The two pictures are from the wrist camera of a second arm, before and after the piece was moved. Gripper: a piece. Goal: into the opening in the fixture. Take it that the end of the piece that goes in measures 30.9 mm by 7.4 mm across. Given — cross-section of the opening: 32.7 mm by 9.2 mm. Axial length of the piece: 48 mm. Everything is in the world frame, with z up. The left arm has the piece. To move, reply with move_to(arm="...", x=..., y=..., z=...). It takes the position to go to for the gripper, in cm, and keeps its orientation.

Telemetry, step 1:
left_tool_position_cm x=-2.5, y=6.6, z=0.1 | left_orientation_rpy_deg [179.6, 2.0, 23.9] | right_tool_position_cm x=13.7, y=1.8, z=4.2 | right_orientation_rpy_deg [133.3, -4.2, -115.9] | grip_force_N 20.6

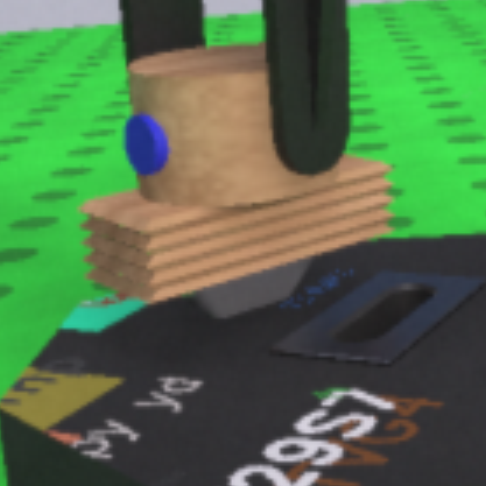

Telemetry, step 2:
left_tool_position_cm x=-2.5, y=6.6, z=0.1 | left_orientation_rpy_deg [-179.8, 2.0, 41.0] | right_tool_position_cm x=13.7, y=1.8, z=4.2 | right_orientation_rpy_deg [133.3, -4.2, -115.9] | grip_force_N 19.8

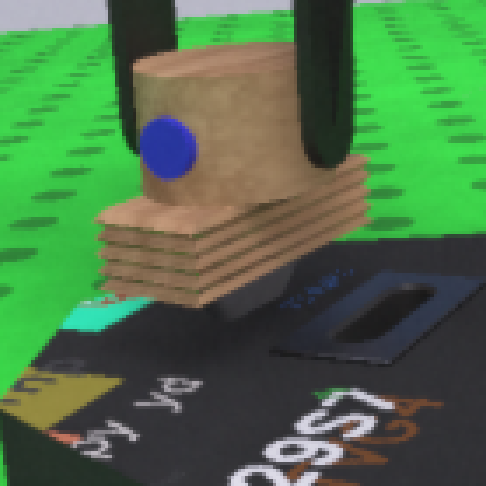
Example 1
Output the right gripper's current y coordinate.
1.8 cm
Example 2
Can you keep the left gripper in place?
move_to(arm="left", x=-2.5, y=6.6, z=0.1)
